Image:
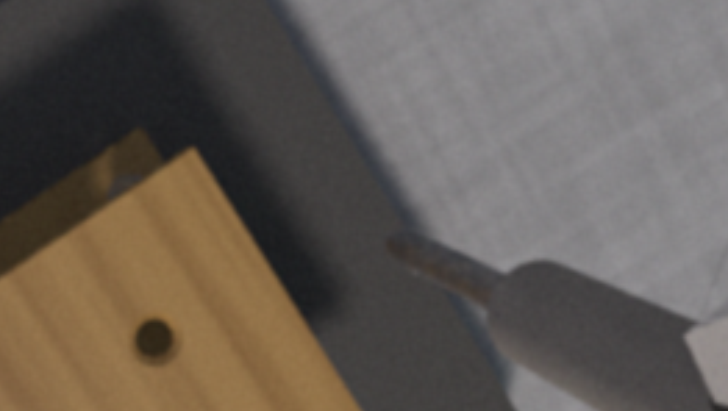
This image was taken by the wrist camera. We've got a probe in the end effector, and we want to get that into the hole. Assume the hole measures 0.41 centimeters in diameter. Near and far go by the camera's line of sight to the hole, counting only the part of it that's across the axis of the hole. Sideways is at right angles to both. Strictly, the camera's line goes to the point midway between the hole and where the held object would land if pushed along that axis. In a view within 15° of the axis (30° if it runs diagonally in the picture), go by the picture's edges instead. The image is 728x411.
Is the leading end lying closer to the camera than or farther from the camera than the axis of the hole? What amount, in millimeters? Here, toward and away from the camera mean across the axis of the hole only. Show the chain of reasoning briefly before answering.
Leading end at (387, 237), hole at (156, 339)
Gap along the axis ≈ 14.1 mm
Pushed straight in, it lands at (342, 219)
Its miss has a component of 100.1 px farther from the camera
Scale that way ≈ 9.29 px/mm
Offset = 100.1 / 9.29 = 10.8 mm
Answer: 10.8 mm farther
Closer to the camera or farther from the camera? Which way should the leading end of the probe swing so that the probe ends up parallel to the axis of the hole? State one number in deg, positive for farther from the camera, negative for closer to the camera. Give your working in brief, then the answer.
Leading end at (387, 237)
50 mm back along its center line: (603, 345)
If it were straight, that would be at (619, 330)
The difference has a component of 6.5 px closer to the camera
At about 12.85 px/mm, that's 6.5 / 12.85 = 0.5 mm
Its tail end leans asin(0.5 / 50) = 1° that way, so its leading end points farther from the camera
Answer: -1
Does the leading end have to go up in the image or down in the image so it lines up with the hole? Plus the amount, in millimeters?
20.4 mm down
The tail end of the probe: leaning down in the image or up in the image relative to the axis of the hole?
Down
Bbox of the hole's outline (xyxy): [136, 319, 175, 359]
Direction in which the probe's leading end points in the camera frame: [-0.19, -0.14, 0.97]
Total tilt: 2°
